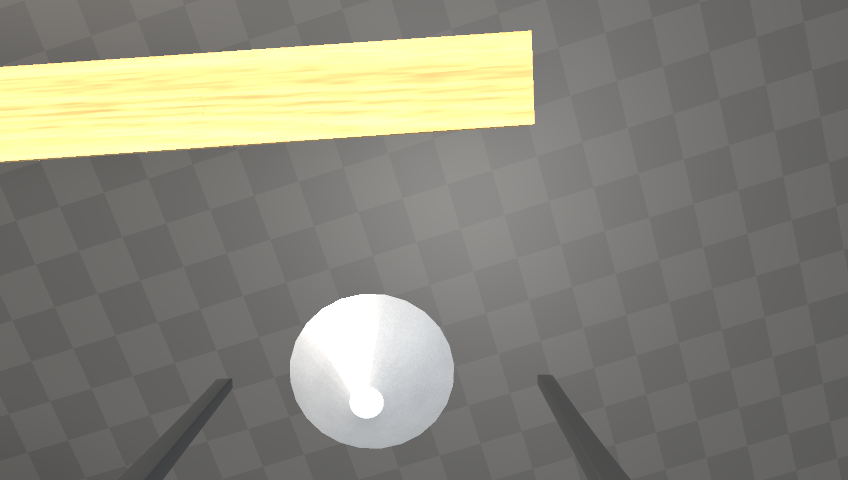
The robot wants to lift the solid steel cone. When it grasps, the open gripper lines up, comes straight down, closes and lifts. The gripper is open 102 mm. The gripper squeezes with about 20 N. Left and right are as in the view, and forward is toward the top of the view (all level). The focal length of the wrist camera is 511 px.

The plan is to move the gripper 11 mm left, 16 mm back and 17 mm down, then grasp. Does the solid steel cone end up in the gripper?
No

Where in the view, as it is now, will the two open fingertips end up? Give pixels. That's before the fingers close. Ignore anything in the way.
[220, 404] and [494, 400]

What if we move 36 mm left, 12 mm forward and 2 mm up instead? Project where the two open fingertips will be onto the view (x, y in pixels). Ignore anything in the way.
[117, 351] and [431, 347]

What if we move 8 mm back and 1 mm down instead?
[234, 403] and [536, 399]

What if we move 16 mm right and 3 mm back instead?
[281, 392] and [584, 388]
